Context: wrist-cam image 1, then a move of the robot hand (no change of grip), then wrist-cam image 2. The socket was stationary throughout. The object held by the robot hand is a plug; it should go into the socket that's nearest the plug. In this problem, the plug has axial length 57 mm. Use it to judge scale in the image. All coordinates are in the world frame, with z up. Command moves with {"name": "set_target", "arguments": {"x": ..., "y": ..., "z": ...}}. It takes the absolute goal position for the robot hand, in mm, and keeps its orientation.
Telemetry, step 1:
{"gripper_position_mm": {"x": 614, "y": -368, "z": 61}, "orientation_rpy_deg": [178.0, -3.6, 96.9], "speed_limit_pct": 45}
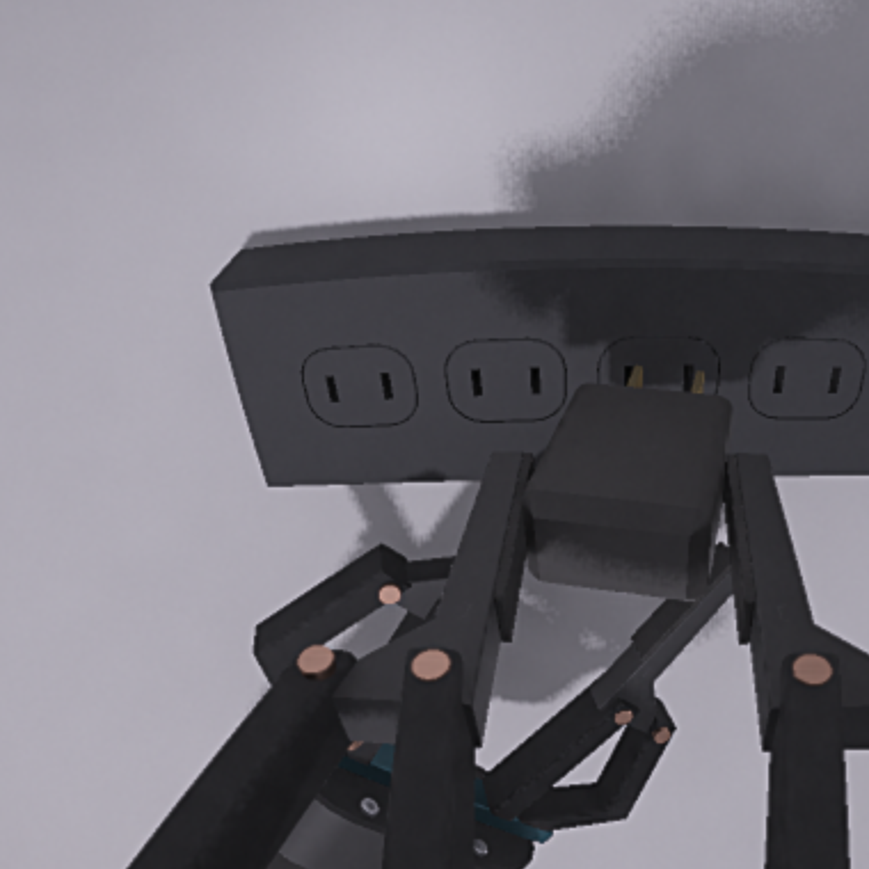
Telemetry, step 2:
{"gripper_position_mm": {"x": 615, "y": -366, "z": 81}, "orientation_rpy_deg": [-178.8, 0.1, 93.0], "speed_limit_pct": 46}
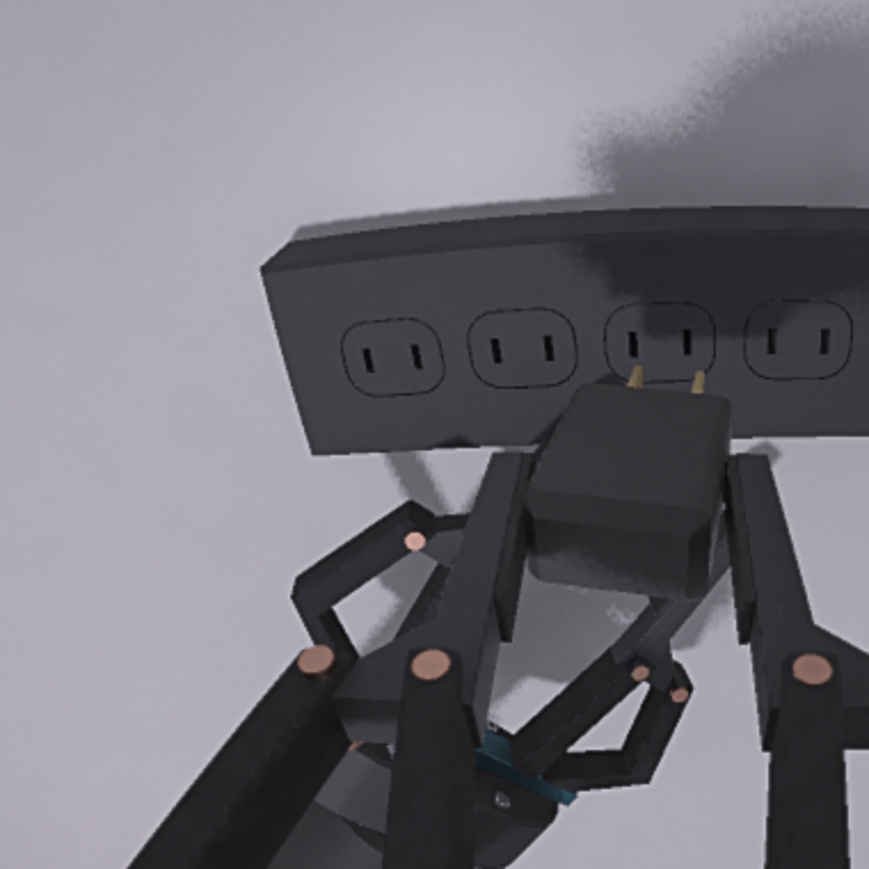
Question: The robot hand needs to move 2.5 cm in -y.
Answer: {"name": "set_target", "arguments": {"x": 615, "y": -391, "z": 81}}
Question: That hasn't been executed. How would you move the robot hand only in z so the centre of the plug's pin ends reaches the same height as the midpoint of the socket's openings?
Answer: {"name": "set_target", "arguments": {"x": 615, "y": -366, "z": 57}}
